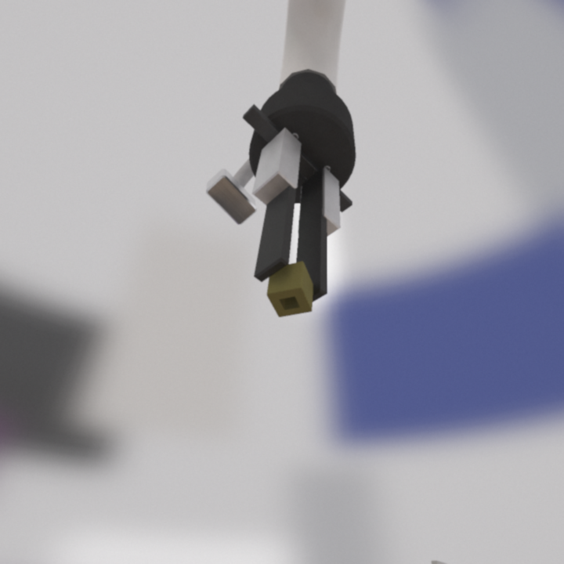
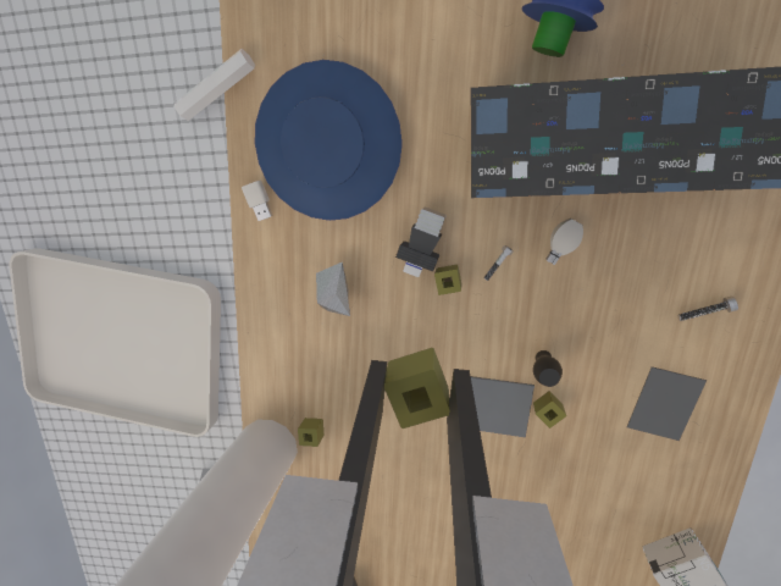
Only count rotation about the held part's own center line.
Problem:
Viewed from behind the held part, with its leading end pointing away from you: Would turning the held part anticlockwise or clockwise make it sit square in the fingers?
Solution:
Clockwise
